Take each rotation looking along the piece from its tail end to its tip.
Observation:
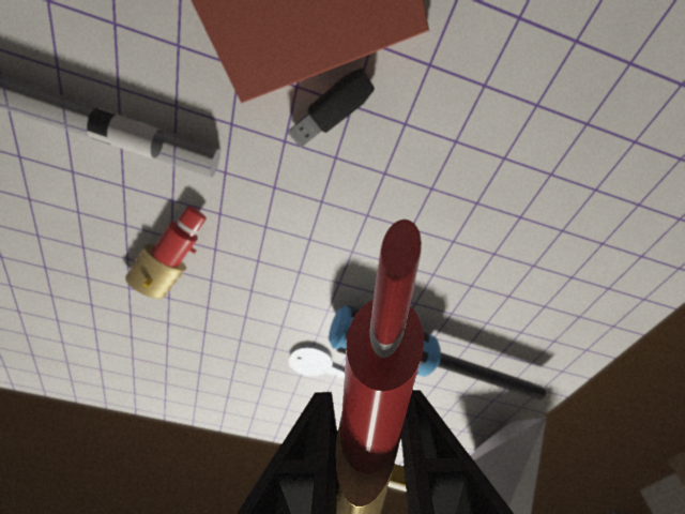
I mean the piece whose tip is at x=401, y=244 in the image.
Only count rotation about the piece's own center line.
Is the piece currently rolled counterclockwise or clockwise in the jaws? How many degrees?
12.6° counterclockwise
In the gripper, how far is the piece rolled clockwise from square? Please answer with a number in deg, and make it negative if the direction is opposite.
-12.6
